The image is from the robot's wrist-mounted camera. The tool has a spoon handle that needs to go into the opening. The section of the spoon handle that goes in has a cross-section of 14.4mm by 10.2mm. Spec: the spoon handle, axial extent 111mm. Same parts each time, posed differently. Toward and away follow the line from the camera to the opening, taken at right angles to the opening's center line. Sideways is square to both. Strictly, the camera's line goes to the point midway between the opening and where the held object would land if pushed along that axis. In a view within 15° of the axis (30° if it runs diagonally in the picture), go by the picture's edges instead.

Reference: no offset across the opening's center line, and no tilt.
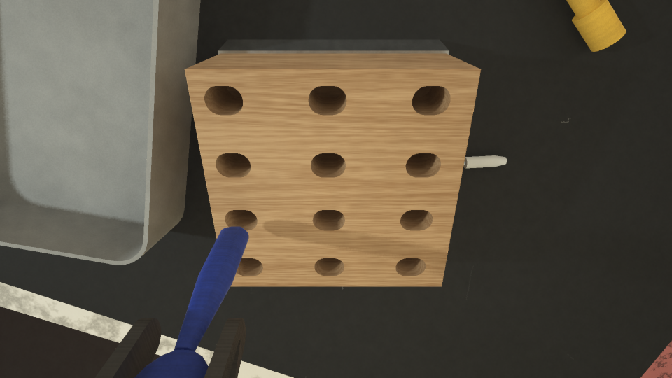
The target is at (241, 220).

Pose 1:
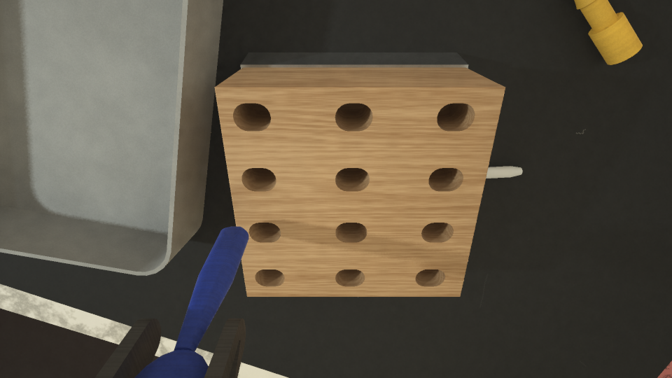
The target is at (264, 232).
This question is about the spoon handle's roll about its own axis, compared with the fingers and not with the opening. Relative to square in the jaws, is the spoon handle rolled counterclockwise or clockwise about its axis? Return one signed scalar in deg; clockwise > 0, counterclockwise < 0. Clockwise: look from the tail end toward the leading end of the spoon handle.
0
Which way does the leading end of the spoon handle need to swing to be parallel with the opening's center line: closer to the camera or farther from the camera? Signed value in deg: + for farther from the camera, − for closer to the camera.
0
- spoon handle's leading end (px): (236, 231)

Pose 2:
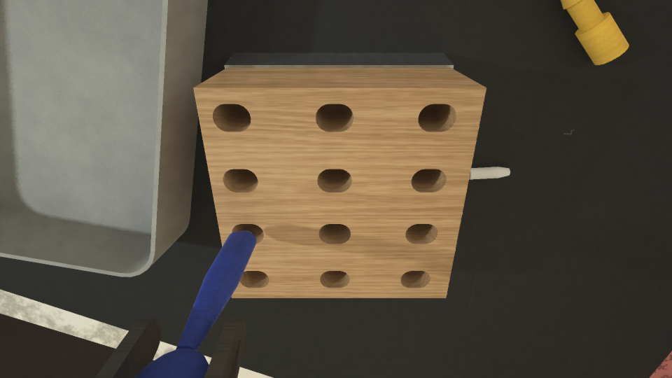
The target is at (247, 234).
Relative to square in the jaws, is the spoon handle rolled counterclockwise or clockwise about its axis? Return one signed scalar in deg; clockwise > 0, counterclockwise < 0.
-4
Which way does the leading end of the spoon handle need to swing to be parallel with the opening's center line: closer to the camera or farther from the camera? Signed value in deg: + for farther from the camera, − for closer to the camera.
-1
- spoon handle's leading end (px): (244, 235)

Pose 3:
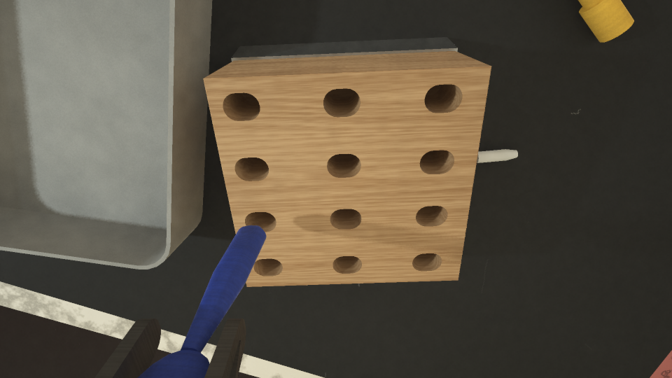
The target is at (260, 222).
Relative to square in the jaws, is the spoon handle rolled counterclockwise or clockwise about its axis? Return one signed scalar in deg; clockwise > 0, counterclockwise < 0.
-2
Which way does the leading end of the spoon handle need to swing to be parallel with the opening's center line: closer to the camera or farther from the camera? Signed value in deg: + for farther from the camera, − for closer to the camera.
3
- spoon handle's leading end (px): (254, 230)

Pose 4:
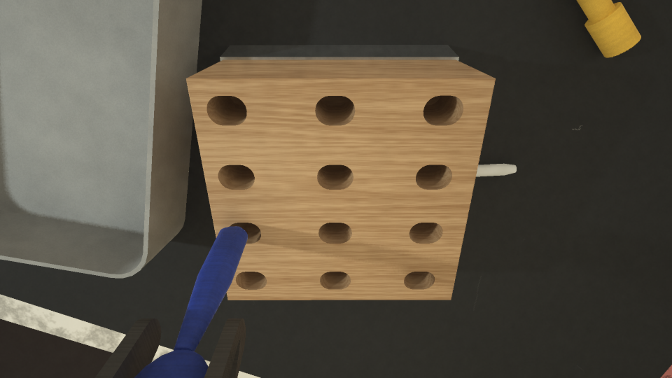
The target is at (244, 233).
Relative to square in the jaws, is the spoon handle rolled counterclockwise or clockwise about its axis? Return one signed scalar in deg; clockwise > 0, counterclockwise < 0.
0
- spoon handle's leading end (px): (235, 231)

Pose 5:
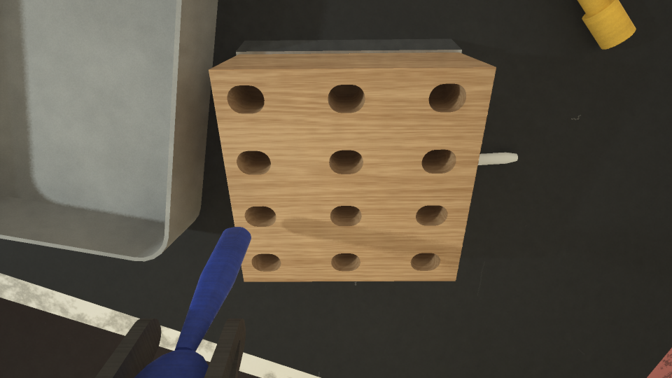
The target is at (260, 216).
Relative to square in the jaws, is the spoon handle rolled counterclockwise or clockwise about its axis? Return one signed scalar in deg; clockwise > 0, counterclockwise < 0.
0
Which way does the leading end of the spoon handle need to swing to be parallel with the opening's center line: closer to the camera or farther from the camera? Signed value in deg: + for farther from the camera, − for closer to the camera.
0
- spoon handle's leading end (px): (238, 232)

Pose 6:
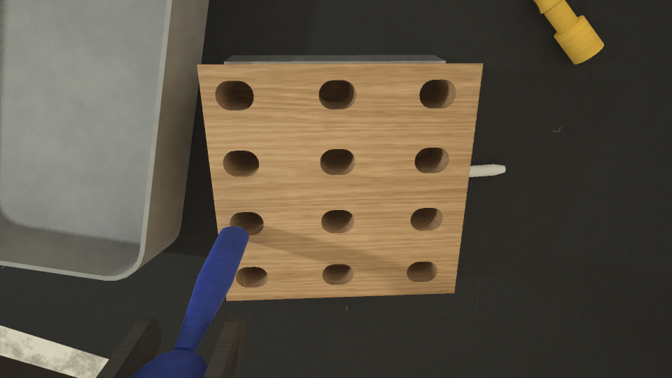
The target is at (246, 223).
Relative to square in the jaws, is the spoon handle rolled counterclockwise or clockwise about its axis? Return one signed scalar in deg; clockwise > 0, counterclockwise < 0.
7
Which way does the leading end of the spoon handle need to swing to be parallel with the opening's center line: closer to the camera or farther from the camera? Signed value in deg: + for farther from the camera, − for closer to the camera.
9
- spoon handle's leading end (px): (236, 231)
